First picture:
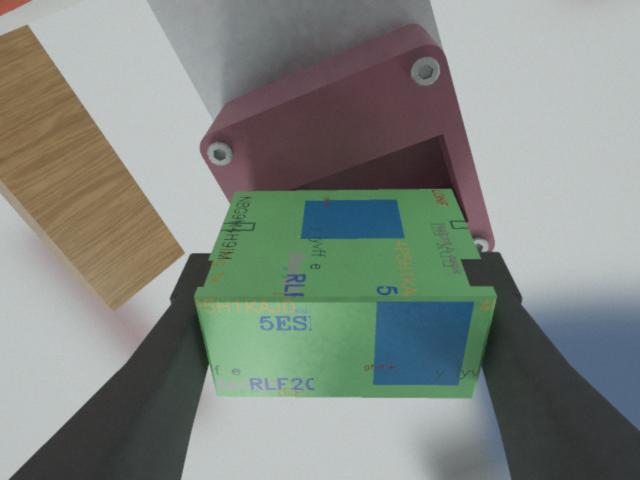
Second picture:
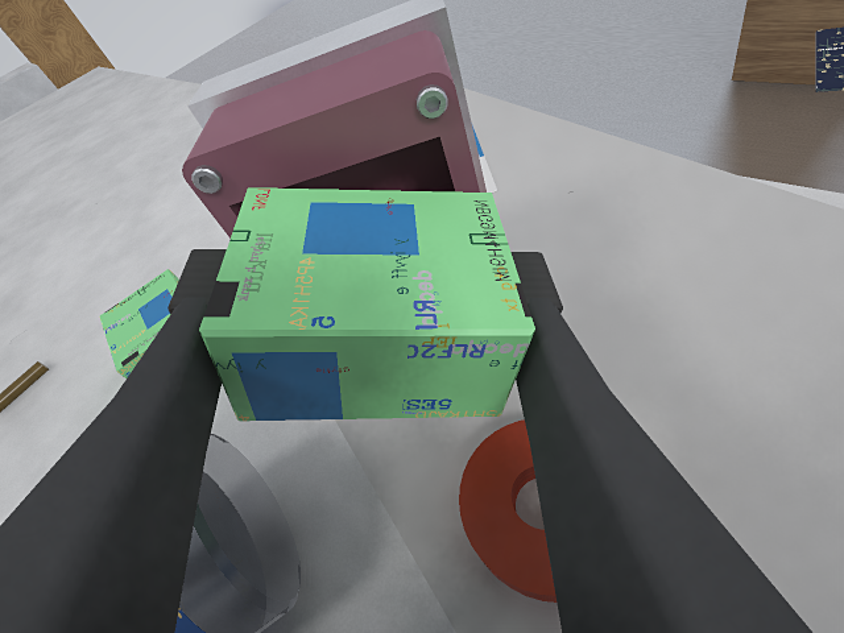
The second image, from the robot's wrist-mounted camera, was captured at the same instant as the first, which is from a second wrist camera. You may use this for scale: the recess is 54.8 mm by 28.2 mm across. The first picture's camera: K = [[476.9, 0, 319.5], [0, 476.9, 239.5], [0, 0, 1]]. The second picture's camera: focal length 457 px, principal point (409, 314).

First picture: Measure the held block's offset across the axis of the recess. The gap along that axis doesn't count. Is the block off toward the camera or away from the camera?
away from the camera
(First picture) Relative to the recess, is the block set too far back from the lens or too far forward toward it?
Too far back from the lens, 1.0 mm.
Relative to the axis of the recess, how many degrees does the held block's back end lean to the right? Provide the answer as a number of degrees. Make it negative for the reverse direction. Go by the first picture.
0
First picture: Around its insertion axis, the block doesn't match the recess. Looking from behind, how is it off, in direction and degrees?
Clockwise by 21°
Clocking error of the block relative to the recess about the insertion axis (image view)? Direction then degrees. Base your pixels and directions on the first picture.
CW 21 deg
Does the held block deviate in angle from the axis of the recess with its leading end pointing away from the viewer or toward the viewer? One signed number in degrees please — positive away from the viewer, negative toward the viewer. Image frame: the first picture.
0
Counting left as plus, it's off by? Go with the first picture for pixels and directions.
5.3 mm
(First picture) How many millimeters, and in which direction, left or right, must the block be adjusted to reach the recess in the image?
5.3 mm, right
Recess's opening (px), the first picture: (360, 212)
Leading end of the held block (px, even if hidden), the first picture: (342, 234)
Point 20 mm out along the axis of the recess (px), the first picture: (363, 253)
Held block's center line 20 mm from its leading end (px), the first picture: (342, 281)
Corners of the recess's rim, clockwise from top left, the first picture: (251, 203), (443, 133), (468, 221), (293, 277)
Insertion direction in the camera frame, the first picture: [0.03, -0.55, 0.83]
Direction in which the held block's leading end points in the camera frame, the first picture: [0.03, -0.55, 0.83]
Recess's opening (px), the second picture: (352, 218)
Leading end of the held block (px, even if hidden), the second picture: (372, 237)
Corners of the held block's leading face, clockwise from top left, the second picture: (252, 188), (487, 193), (469, 277), (271, 276)
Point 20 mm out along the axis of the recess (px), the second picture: (349, 269)
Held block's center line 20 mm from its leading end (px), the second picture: (372, 294)
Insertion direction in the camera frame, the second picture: [-0.05, -0.73, 0.68]
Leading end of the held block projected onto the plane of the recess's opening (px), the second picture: (372, 215)
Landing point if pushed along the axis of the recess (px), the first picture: (342, 216)
